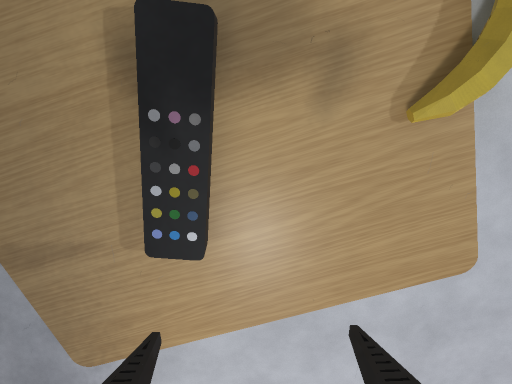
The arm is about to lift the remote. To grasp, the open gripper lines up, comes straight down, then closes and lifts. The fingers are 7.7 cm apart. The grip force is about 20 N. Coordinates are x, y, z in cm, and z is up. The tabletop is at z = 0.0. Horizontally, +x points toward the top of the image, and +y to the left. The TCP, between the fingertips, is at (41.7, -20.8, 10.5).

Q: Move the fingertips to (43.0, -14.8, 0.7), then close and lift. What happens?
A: It's held firmly, and lifts cleanly.

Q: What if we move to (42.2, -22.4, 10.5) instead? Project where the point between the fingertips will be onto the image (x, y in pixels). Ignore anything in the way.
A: (294, 323)

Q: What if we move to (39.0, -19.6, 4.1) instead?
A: (234, 284)
